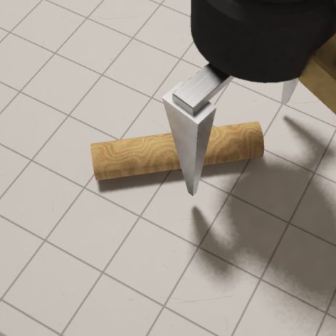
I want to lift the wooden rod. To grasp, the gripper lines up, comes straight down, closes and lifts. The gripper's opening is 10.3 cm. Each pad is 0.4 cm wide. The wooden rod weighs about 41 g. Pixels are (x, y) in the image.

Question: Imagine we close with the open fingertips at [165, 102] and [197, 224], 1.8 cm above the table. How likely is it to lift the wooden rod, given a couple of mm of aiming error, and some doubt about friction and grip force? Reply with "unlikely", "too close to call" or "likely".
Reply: too close to call
